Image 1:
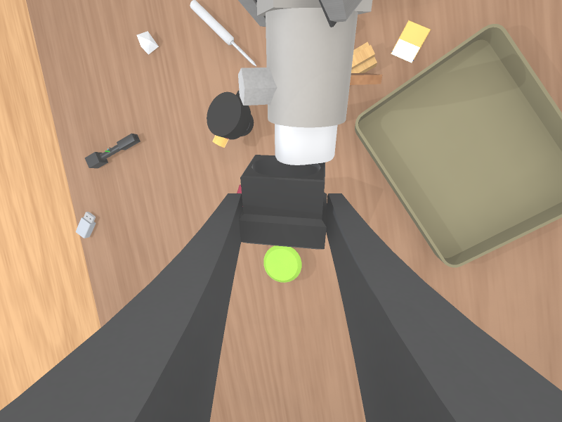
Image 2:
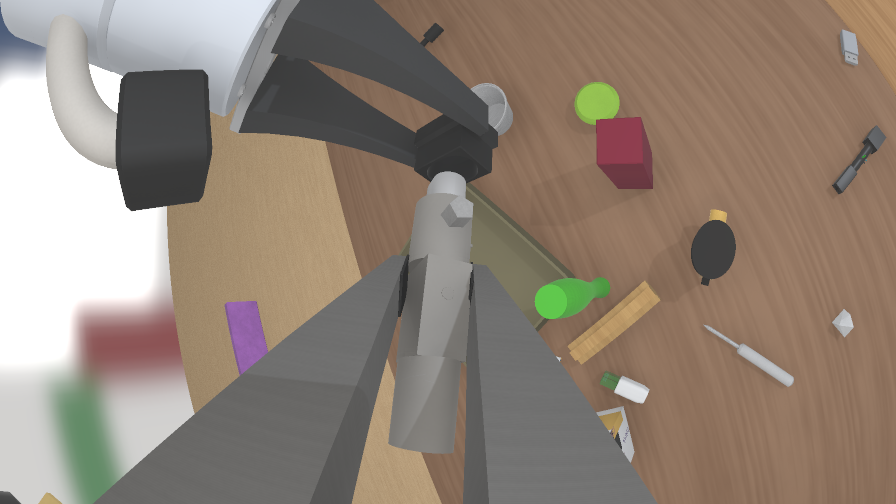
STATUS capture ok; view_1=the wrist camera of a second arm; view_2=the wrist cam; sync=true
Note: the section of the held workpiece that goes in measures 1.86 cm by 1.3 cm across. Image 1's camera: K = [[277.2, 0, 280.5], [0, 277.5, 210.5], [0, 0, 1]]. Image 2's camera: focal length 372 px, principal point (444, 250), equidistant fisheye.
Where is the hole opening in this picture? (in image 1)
(286, 166)

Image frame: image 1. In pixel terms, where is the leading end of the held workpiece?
(304, 157)

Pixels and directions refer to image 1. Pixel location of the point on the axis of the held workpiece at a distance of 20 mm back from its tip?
(307, 86)

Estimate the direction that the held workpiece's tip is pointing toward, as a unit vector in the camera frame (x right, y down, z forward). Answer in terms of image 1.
[0.00, 0.87, 0.50]

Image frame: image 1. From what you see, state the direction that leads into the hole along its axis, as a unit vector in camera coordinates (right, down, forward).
[0.01, 0.86, 0.52]

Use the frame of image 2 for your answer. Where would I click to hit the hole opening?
(452, 171)

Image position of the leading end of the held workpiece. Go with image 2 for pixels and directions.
(446, 184)

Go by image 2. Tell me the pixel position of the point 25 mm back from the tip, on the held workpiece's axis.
(440, 241)

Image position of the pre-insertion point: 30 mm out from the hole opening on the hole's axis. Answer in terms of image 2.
(444, 240)

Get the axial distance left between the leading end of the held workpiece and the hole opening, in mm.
1.9

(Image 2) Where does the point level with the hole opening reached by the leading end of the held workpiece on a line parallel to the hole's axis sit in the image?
(447, 181)

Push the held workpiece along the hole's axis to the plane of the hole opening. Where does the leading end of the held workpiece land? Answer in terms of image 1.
(304, 163)

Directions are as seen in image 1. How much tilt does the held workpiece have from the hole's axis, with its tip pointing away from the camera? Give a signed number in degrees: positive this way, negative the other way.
-1.5

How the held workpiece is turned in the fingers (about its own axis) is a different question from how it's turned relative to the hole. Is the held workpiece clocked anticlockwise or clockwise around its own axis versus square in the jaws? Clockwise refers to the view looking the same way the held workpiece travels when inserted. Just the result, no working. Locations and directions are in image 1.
Clockwise

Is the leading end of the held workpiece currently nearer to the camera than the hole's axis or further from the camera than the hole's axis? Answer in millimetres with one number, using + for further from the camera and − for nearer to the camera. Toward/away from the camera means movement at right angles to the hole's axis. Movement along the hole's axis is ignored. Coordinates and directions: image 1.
2.7

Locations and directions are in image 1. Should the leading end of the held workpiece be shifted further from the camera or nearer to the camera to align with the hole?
Nearer

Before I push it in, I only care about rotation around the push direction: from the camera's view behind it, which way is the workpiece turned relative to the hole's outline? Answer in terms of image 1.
Counterclockwise

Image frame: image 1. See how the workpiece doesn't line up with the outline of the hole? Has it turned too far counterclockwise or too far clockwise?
counterclockwise
